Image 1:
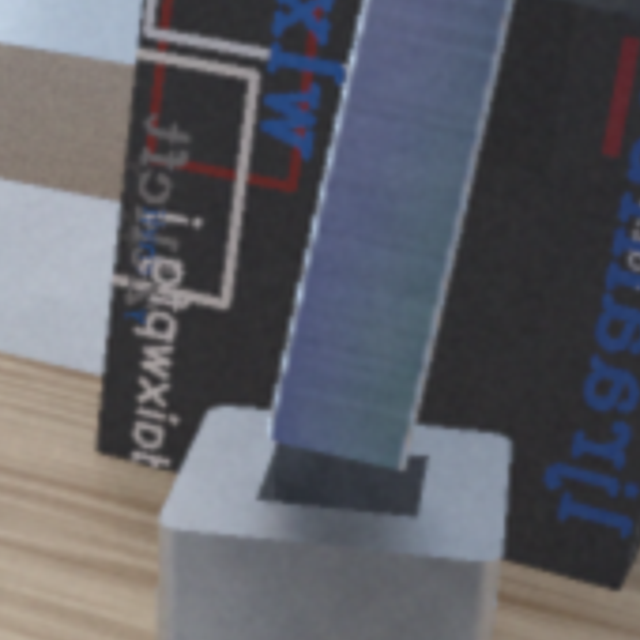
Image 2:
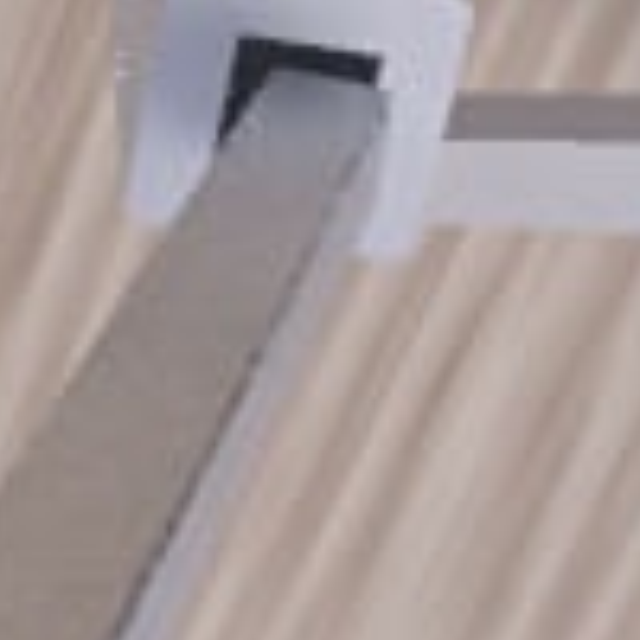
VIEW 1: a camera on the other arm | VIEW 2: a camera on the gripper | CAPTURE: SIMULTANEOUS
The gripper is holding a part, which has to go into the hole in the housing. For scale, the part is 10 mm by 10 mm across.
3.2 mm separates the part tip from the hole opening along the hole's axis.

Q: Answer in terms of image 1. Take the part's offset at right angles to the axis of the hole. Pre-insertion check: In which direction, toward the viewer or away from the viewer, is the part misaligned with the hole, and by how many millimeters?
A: Toward the viewer, 1.9 mm
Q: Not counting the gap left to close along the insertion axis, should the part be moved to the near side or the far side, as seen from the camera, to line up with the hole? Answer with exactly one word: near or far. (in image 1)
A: far
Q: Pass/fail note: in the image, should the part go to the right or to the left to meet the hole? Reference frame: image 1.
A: To the right
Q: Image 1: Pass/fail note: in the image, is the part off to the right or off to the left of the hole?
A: Off to the left
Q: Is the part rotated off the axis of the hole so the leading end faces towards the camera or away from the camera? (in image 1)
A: Towards
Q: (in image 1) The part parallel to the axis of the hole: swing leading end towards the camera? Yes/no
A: No
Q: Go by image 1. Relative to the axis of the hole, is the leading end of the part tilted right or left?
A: Left
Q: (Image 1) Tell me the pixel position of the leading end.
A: [336, 446]
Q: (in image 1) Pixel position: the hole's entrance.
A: [344, 477]
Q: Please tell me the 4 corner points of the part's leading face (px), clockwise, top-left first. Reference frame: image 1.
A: [271, 423], [402, 453], [404, 471], [265, 439]
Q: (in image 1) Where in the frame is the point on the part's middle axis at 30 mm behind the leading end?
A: [428, 41]
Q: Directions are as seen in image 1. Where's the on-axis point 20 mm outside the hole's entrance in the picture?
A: [363, 216]
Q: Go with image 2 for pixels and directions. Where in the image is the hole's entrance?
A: [296, 110]
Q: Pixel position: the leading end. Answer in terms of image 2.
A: [322, 138]
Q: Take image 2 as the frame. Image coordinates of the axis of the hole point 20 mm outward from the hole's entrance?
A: [320, 227]
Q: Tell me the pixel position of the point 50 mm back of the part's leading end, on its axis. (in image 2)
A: [210, 342]
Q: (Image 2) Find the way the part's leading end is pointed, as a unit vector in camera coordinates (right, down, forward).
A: [0.27, -0.46, 0.85]
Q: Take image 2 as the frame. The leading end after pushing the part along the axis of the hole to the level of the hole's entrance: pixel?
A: [318, 121]
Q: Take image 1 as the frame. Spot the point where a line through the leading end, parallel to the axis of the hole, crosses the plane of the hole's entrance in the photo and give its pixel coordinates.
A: [333, 486]
